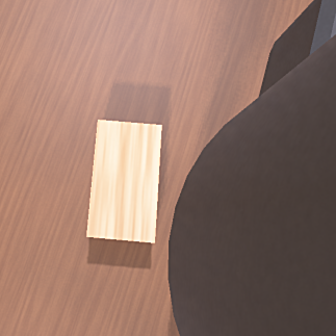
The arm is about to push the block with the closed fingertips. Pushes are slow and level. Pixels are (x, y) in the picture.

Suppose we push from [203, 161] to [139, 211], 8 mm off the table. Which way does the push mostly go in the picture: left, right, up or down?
left

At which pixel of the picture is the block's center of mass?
[124, 181]

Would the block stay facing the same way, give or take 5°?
No.
